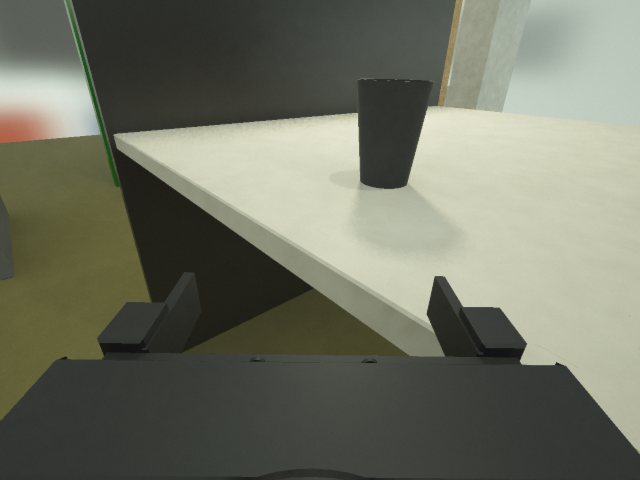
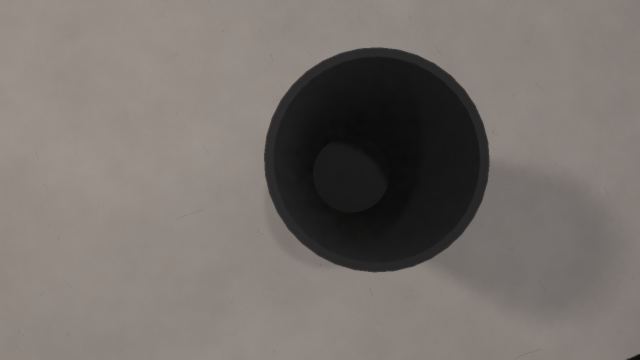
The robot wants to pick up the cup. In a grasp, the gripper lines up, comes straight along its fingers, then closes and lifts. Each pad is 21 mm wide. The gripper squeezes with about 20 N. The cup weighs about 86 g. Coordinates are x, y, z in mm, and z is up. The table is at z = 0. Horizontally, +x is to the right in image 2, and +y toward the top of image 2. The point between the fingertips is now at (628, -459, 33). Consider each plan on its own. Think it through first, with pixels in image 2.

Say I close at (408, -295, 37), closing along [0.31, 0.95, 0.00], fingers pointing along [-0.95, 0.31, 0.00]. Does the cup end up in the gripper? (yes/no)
Open fingertips: (360, 260) and (414, 89)
Their height above the table: 37 mm
Way in: clear.
The fingers overlap it by 16 mm from their tips.
They meet a corner or a slope.
That's too steep for friction to hold.
Answer: no

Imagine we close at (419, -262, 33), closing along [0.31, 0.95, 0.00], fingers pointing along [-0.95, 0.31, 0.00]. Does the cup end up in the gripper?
Open fingertips: (378, 203) and (431, 36)
Their height above the table: 33 mm
Way in: a finger hits the cup at (400, 211).
Answer: No

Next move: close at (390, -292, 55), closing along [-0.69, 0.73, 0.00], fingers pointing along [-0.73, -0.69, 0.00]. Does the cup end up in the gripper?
Open fingertips: (293, 96) and (429, 239)
Their height above the table: 55 mm
Way in: clear.
The fingers overlap it by 35 mm from their tips.
Width at the pads: 71 mm
Once gripped, the pads press on it about 5° from head-on.
Weight: about 86 g
Center of mass: (359, 169)
The pads can hold that.
Answer: Yes
